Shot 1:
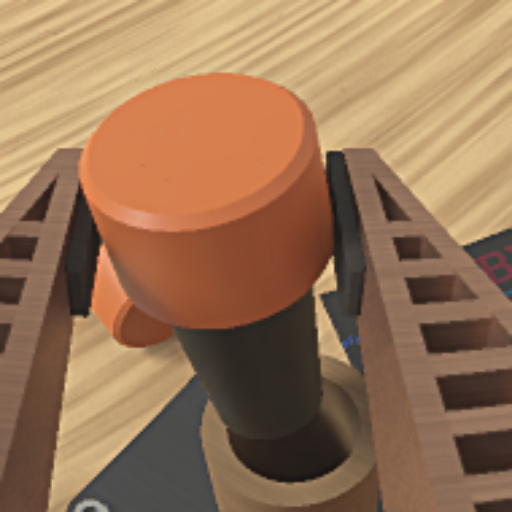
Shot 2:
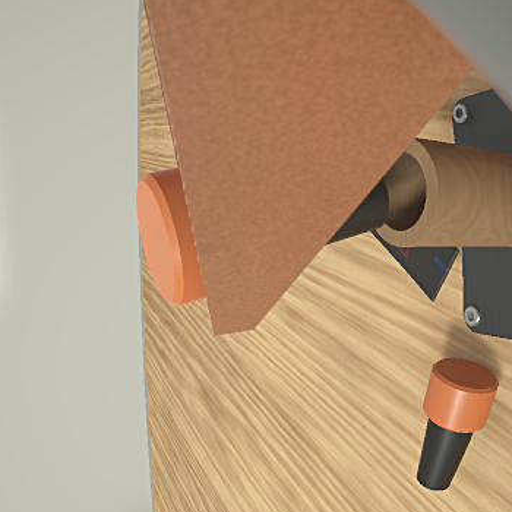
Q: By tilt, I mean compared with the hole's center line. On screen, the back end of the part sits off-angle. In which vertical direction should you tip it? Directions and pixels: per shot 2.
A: Up
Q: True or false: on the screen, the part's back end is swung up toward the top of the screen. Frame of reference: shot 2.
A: False
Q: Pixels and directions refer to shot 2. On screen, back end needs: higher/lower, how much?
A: Higher, 9°
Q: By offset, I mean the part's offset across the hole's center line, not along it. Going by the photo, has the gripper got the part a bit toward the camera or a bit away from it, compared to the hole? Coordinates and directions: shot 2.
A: A bit toward the camera, 2.1 mm.
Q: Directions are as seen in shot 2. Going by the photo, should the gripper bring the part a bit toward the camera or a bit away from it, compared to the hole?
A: A bit away from the camera, 2.1 mm.
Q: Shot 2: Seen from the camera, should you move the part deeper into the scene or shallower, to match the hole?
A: Deeper
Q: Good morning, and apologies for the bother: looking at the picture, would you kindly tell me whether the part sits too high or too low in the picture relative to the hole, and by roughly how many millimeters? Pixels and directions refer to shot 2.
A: Too low, by 1.6 mm
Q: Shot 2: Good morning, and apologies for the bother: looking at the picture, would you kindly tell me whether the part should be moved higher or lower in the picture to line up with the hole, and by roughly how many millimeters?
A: Higher, by 1.6 mm
